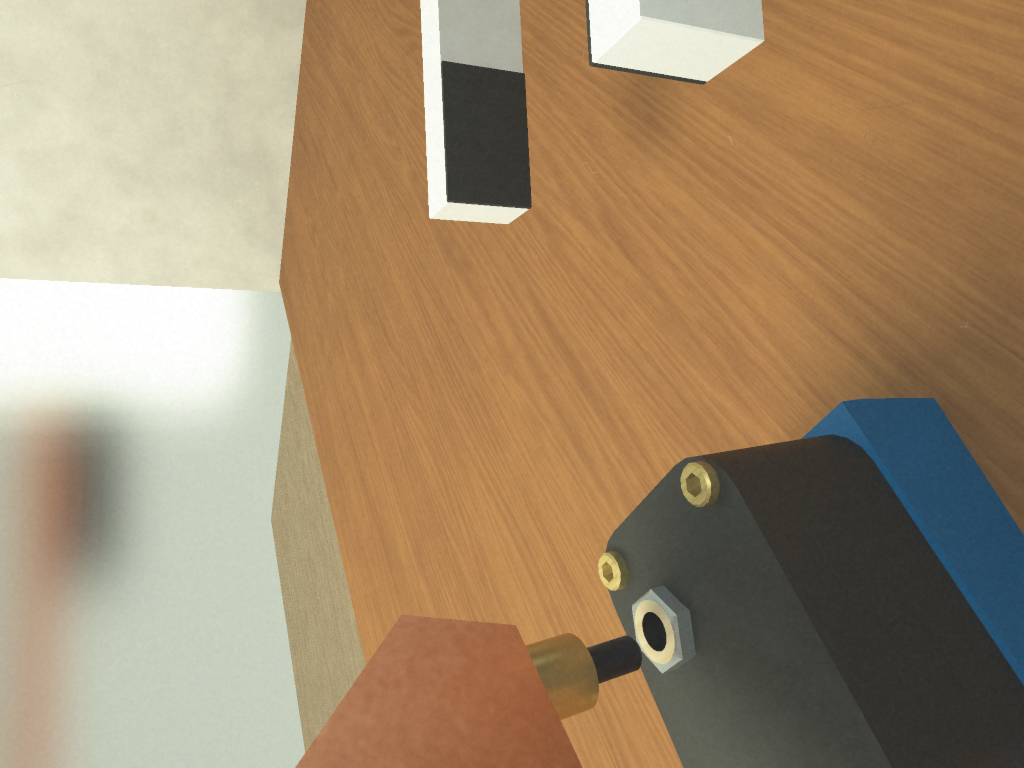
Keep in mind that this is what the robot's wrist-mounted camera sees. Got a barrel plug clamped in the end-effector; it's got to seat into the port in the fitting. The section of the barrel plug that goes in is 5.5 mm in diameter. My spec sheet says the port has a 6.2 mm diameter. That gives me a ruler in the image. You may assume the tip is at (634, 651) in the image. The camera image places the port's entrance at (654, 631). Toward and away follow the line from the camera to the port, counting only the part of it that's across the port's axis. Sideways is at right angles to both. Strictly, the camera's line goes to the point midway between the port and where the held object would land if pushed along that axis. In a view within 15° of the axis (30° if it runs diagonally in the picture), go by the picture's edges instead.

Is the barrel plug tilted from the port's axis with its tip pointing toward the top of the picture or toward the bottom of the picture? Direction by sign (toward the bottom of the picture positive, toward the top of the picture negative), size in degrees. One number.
-1.6

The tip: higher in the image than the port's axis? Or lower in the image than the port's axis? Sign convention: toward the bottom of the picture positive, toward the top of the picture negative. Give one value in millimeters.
2.0

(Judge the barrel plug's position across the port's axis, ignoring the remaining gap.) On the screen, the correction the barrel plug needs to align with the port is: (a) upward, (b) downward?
(a) upward

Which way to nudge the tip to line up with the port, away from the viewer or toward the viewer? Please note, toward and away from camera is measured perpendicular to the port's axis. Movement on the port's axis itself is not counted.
Toward

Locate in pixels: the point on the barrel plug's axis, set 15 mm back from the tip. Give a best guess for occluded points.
(554, 678)

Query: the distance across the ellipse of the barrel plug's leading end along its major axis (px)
26 px

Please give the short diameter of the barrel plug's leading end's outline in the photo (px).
13 px

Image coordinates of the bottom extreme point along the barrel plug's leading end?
(638, 663)

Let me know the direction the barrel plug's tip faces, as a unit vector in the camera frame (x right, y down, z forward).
[0.87, -0.11, 0.48]

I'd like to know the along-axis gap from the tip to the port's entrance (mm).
3.3 mm

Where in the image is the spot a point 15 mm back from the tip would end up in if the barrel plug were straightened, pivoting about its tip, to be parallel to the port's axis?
(553, 675)

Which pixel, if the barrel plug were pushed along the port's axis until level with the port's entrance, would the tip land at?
(651, 646)

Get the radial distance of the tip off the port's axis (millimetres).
3.0 mm
